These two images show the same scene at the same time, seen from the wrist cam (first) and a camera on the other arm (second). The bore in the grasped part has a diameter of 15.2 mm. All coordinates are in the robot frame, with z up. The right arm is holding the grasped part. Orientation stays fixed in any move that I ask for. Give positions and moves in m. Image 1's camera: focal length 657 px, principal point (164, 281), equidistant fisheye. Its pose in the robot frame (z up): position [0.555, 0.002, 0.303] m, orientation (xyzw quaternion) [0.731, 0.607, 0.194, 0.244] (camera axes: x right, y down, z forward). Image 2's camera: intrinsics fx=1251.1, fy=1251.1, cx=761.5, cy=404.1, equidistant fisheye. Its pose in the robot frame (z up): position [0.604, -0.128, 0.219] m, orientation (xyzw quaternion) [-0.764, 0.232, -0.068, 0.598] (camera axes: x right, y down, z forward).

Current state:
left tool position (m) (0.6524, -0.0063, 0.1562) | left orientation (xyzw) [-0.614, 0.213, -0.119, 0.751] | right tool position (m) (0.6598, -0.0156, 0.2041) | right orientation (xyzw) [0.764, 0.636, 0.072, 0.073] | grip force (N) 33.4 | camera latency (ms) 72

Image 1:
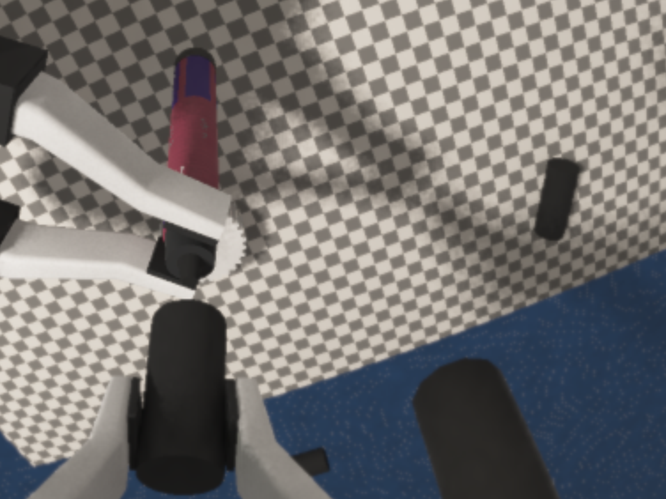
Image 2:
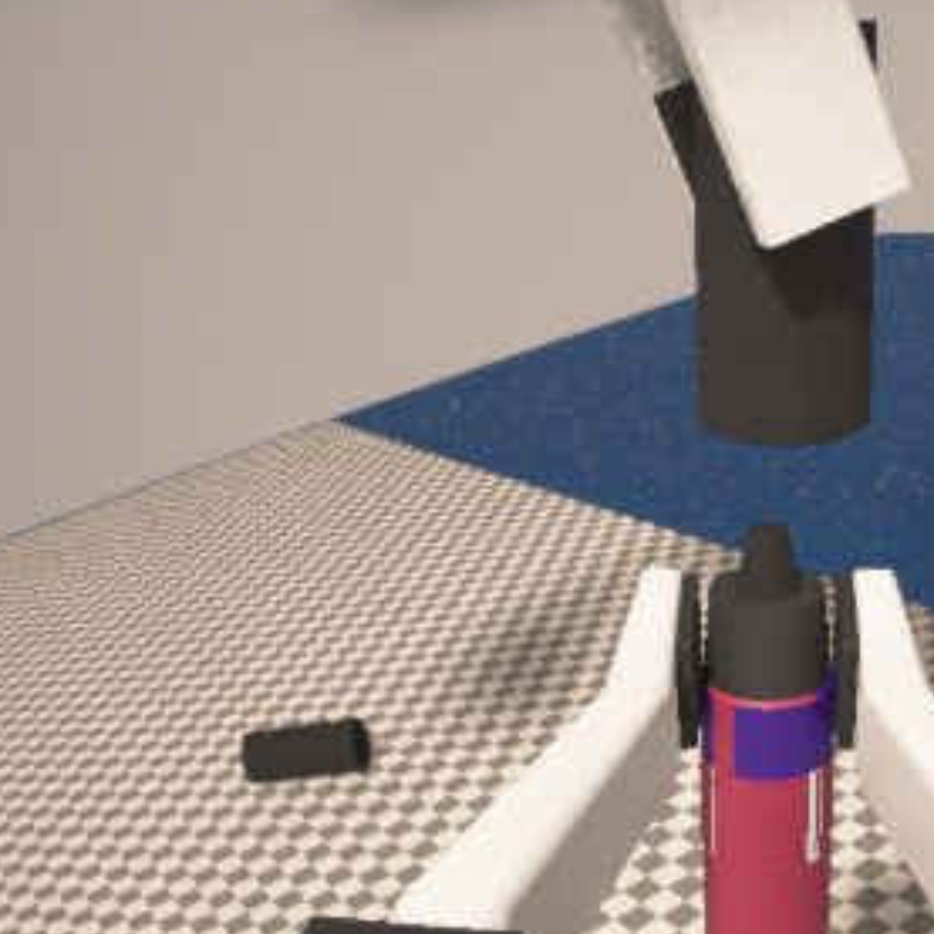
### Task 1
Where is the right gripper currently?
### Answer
(0.6598, -0.0156, 0.2041)
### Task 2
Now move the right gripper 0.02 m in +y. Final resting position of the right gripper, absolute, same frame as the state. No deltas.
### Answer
(0.6598, 0.0044, 0.2041)
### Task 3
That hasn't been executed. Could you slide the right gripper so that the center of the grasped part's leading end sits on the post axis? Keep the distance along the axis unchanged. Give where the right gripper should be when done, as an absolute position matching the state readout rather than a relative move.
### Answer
(0.6581, -0.0153, 0.2044)
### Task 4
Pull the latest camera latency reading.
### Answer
72 ms
